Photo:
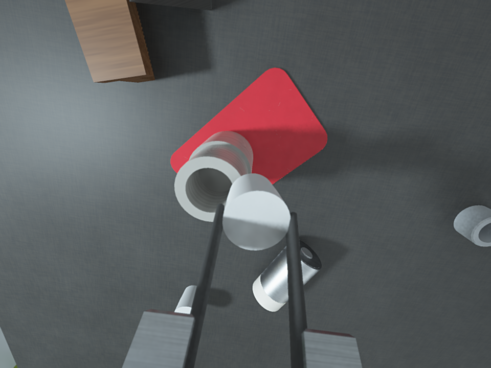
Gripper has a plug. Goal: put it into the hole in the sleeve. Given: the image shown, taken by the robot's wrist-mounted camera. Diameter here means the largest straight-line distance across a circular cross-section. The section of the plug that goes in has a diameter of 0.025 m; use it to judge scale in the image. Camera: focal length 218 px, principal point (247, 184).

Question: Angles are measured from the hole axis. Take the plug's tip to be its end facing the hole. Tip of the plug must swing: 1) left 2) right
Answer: 2
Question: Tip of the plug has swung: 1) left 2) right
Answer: 1
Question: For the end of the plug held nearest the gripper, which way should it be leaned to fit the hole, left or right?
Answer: left
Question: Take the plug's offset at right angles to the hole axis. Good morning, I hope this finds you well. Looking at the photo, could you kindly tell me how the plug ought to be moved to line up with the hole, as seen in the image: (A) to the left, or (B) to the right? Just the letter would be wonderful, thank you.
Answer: A
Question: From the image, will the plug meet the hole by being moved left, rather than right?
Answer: Yes
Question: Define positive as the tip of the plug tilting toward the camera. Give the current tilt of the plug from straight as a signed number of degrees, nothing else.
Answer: -3
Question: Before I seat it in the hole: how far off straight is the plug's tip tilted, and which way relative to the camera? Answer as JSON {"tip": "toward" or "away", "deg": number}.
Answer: {"tip": "away", "deg": 3}
